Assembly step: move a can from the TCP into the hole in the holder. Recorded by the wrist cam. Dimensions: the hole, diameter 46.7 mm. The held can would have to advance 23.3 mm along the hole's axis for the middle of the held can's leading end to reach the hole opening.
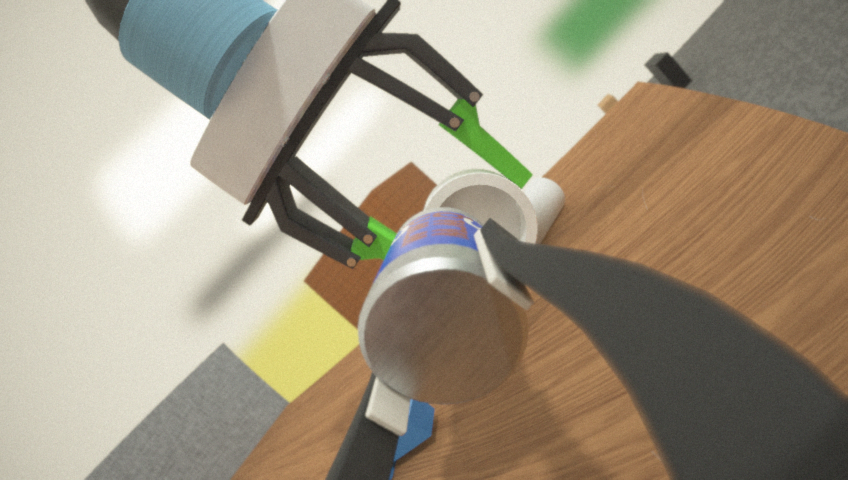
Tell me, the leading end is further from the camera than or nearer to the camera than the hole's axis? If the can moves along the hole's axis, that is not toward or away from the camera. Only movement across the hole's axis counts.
further
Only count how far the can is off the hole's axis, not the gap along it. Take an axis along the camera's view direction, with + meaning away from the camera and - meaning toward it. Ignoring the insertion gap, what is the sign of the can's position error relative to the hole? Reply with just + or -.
+
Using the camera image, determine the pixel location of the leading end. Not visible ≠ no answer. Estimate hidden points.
(443, 257)
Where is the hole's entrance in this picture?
(479, 232)
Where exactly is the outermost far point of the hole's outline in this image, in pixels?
(487, 276)
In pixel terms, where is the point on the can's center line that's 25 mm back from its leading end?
(443, 279)
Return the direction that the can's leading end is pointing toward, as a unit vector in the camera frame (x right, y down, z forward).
[0.05, -0.23, 0.97]
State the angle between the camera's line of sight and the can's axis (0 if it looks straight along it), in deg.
18
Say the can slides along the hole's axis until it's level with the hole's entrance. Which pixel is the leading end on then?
(443, 243)
